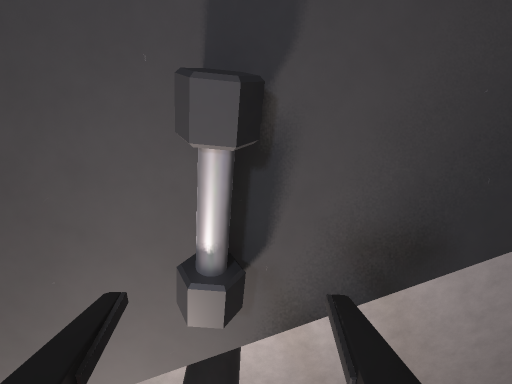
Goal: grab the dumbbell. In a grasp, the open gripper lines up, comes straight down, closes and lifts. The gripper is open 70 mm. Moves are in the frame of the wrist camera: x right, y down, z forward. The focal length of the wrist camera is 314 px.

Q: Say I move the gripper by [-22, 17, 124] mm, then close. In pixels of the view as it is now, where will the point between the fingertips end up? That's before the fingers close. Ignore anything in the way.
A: [212, 265]

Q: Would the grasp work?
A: No

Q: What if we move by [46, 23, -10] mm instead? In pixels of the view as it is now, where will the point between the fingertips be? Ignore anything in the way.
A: [366, 381]

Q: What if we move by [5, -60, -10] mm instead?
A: [240, 123]

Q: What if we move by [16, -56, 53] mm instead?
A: [266, 157]

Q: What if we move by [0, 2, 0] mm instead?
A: [226, 303]
